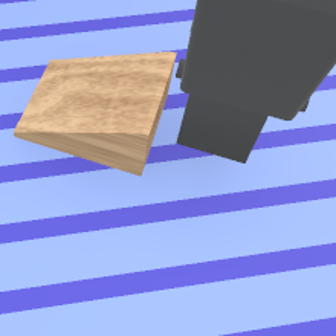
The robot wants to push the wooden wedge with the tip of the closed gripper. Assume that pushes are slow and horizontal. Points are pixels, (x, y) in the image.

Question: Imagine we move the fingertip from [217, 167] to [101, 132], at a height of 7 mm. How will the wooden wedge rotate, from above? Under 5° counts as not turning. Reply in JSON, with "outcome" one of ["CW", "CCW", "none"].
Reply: {"outcome": "CW"}
